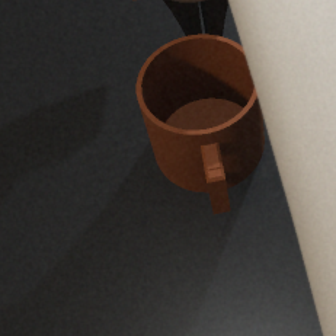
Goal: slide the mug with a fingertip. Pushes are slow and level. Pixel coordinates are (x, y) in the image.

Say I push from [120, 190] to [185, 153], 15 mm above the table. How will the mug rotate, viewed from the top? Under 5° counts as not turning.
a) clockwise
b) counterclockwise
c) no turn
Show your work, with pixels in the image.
In the image, it goes mostly right.
The center of mass is at [206, 126]. Projected to the push's height, it's at [208, 139].
The push's line passes through the center of mass.
Pushing right, through the center of mass, slides it with almost no turn.
Answer: c
